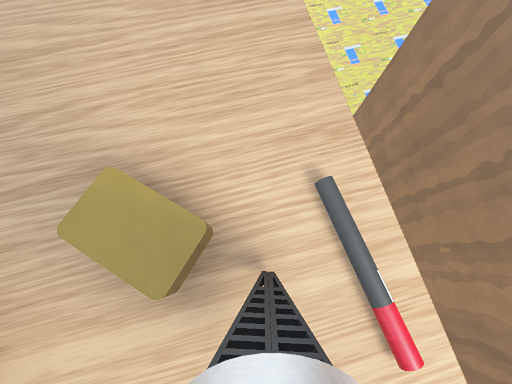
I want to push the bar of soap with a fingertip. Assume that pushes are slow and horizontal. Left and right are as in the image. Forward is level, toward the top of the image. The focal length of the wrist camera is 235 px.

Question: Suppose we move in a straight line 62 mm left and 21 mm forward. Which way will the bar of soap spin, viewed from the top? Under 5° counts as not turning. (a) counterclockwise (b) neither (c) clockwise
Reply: b
